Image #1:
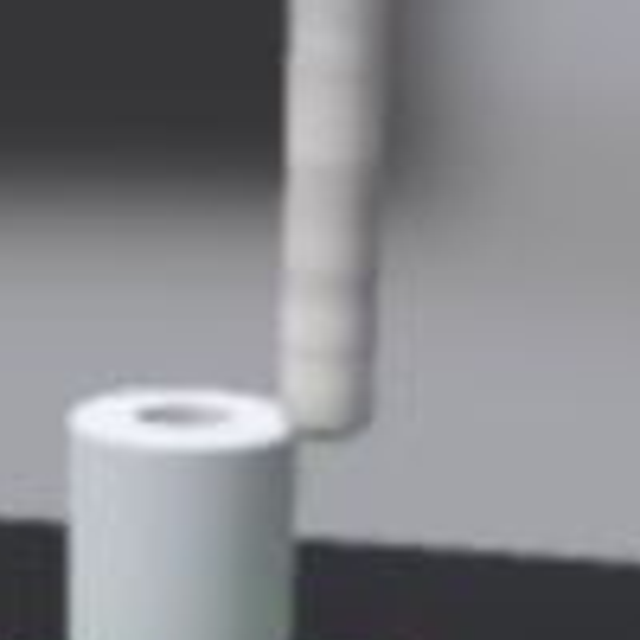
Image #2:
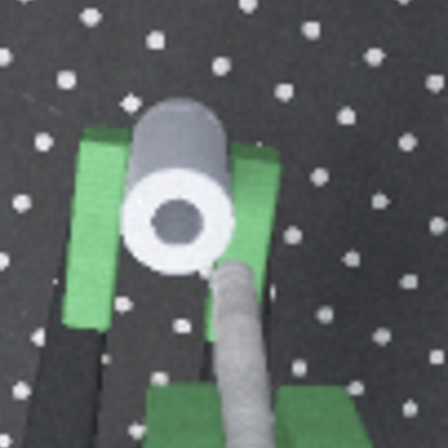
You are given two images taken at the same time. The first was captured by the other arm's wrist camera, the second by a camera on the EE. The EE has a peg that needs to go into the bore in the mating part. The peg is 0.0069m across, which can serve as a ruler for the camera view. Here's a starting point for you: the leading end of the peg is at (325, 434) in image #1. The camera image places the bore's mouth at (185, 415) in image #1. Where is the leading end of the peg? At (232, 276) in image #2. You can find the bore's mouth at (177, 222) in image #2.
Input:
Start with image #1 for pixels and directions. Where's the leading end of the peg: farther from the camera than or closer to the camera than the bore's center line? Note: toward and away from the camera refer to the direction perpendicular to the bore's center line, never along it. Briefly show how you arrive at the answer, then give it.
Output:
Image #1: leading end at (325, 434), bore at (185, 415)
Image #2: leading end at (232, 276), bore at (177, 222)
Let g be the gap along the axis, d the offset away from image #1's camera, and s the offset to the right in image #1
s ≈ 10.7 mm
In image #1 it looks -1.1 mm out along the axis: 0.97 g + 0.23 d - 0.01 s = -1.1
In image #2 it looks 8.4 mm out along the axis: 0.37 g - 0.91 d + 0.21 s = 8.4
Solving: g = 0.5 mm, d = -6.5 mm
So: closer
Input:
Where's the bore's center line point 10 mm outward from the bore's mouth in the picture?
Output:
(187, 289)
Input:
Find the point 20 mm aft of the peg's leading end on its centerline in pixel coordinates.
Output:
(335, 164)
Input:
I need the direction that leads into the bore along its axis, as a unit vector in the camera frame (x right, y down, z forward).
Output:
[0.00, 0.94, 0.34]
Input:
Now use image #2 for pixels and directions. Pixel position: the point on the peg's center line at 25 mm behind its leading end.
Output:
(239, 349)
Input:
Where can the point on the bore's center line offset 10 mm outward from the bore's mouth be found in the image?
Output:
(177, 247)
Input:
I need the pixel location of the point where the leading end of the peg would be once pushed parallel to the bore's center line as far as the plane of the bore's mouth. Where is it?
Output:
(232, 275)
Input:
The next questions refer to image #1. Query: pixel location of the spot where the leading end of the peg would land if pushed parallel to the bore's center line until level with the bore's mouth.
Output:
(324, 441)
